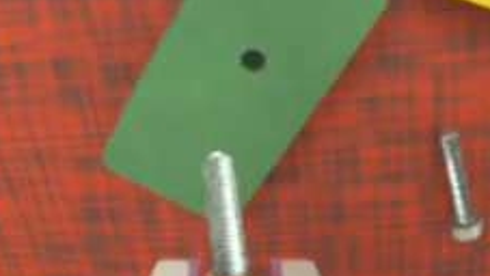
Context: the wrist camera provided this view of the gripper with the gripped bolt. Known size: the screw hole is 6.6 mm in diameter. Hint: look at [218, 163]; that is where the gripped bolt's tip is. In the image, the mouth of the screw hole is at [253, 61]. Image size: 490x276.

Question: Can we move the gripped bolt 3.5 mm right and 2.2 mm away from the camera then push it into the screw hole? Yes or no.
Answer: No. Swing the gripped bolt's tail end 10.8° left and 3.9° towards the camera, pivoting on its tip. Then make that move, and slide it straight in.
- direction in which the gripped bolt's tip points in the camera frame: [-0.09, -0.51, 0.85]
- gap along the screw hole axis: 52.2 mm
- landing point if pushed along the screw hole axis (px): [240, 51]
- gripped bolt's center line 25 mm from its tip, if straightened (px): [202, 245]
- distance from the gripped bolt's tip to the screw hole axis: 4.1 mm
